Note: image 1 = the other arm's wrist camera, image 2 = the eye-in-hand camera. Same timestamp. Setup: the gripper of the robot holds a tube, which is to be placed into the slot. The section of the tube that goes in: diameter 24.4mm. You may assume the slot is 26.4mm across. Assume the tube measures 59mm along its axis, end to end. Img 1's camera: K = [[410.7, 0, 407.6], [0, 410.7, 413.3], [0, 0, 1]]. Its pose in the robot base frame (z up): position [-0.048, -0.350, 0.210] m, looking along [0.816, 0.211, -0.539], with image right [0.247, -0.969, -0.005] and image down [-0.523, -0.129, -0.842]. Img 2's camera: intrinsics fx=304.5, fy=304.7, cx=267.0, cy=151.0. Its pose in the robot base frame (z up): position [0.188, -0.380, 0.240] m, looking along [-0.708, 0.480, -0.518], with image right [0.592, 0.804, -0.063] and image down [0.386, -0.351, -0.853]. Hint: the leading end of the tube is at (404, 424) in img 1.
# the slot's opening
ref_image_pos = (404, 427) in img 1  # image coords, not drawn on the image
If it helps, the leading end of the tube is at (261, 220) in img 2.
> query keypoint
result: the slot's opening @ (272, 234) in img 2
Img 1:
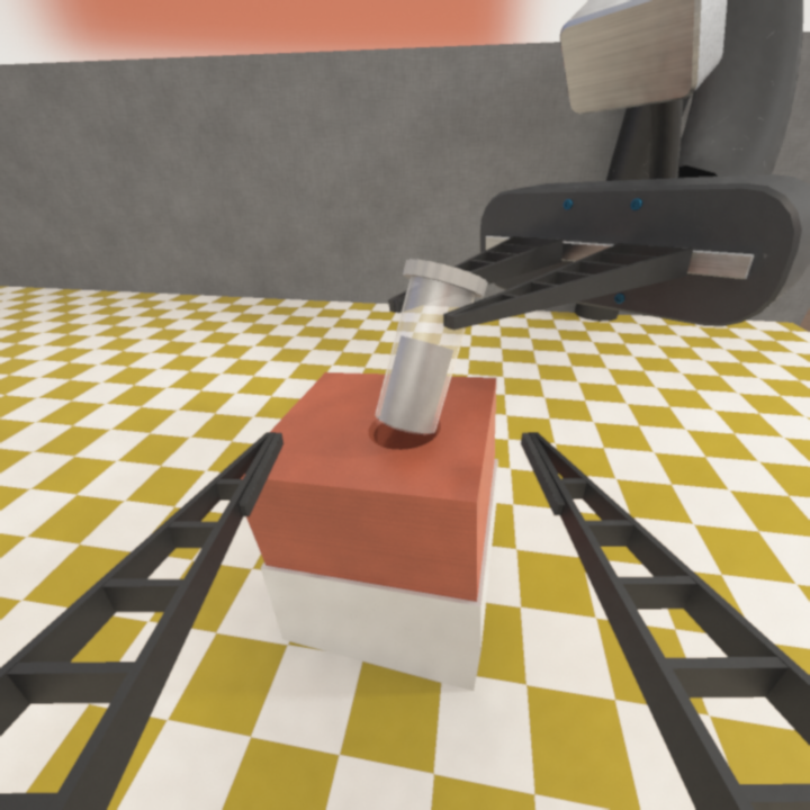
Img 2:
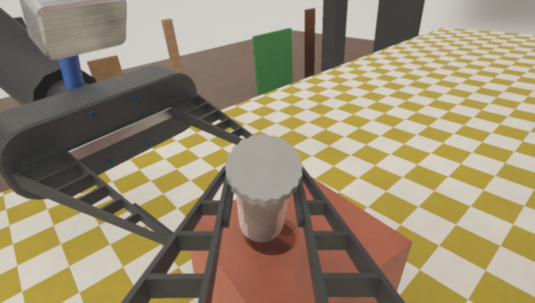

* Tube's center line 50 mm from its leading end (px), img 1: (440, 296)
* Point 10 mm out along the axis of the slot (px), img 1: (402, 407)
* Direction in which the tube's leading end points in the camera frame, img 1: [-0.26, 0.94, 0.20]
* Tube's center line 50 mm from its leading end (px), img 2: (263, 176)
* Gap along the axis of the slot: 6.2 mm
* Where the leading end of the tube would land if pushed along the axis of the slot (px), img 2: (261, 229)
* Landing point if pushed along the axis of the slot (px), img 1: (406, 437)

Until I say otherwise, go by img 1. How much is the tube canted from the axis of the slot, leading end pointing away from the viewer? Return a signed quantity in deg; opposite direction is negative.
-18

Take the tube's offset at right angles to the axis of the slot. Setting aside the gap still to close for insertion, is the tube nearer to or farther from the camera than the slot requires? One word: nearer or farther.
nearer

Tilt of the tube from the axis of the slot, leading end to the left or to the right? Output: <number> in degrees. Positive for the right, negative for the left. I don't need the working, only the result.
-21

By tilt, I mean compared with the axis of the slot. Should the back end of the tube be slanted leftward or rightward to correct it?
It should be slanted leftward.
